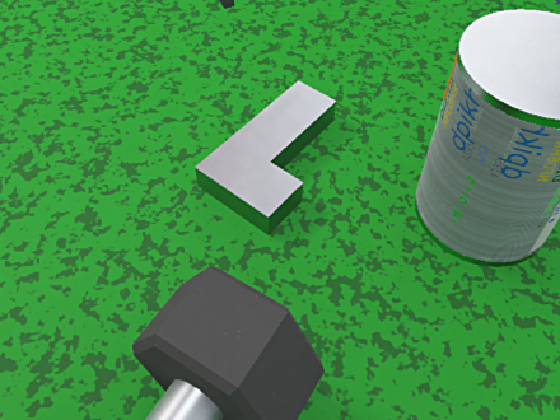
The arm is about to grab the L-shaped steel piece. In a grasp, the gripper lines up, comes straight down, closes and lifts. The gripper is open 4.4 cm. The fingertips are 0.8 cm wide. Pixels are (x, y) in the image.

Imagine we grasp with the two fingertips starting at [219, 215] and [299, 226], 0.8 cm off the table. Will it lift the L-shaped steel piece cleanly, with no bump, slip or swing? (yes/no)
no
